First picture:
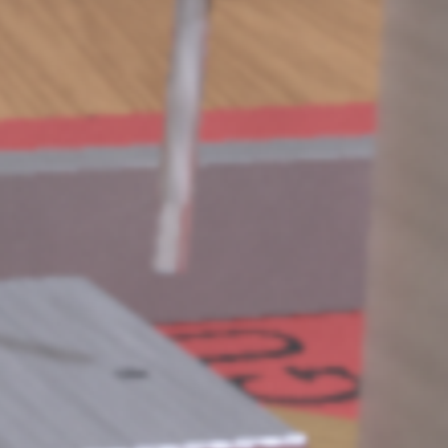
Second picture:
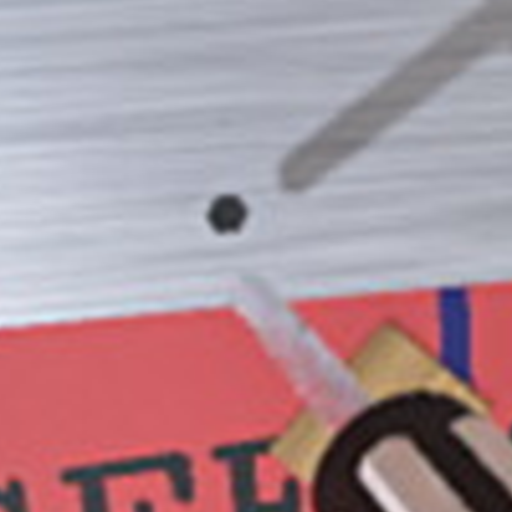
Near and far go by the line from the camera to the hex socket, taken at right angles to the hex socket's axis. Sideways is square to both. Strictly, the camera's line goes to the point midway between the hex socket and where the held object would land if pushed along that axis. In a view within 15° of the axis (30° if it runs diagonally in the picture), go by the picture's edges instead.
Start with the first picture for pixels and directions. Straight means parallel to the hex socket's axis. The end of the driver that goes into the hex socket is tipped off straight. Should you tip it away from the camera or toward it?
away
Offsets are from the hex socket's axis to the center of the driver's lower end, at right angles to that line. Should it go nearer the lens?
Yes
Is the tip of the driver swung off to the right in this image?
No.
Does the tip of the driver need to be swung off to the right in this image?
Yes.
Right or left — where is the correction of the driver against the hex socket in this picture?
Left
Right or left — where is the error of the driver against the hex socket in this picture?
Right
